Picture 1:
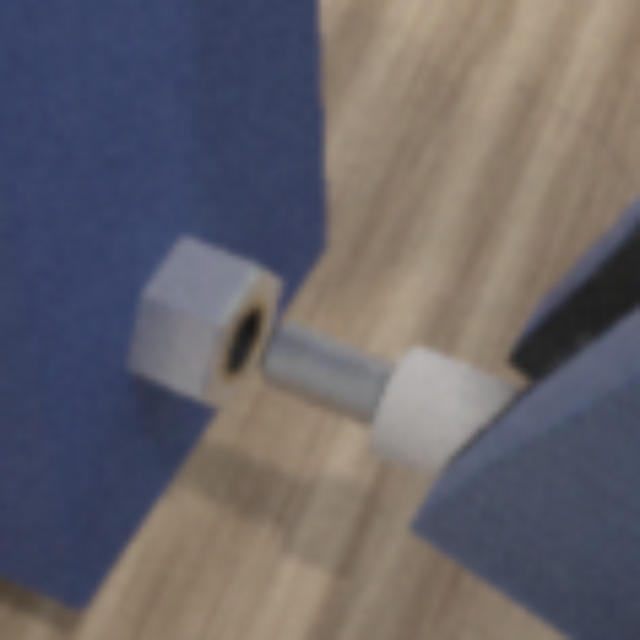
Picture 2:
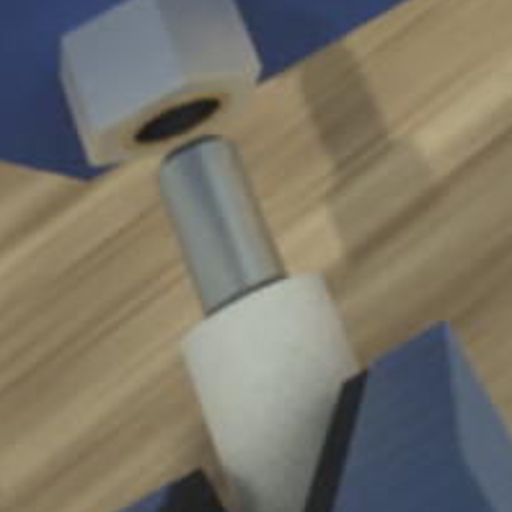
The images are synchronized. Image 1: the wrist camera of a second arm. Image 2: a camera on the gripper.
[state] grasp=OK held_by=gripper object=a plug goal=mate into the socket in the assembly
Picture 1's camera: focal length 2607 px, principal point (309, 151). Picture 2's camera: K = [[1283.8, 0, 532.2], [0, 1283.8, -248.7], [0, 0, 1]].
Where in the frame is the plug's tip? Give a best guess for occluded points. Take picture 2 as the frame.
(191, 149)
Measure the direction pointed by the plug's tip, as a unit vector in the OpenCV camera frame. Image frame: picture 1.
[-0.88, -0.34, 0.33]
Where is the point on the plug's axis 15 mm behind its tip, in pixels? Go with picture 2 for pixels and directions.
(276, 374)
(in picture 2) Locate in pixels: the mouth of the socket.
(177, 120)
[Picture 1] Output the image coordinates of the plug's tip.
(270, 348)
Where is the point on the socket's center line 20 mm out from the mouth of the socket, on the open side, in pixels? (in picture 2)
(291, 421)
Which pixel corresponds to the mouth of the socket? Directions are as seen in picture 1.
(244, 340)
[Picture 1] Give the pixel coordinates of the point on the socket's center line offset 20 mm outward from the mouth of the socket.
(476, 436)
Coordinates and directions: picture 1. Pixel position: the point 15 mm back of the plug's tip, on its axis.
(444, 421)
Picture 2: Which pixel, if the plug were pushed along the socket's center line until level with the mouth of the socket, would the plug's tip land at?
(179, 119)
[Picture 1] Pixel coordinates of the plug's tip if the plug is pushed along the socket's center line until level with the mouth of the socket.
(245, 338)
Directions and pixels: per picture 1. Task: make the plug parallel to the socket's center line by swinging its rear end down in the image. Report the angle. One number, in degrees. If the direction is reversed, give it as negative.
0
